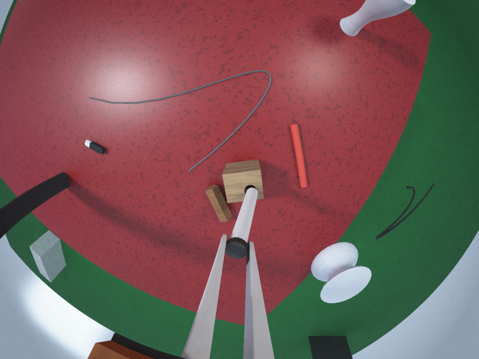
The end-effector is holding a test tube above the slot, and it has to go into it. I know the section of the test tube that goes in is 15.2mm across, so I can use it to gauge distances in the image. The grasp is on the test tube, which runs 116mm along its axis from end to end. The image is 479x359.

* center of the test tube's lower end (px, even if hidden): [252, 192]
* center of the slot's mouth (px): [250, 190]
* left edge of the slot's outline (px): [244, 190]
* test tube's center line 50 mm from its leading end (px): [247, 211]
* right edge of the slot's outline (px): [256, 190]
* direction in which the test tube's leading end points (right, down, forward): [0.17, -0.35, 0.92]
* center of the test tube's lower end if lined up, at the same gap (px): [250, 192]
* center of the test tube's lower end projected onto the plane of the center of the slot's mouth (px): [252, 190]
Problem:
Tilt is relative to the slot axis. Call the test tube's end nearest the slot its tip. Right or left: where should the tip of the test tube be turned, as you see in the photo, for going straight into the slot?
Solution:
left
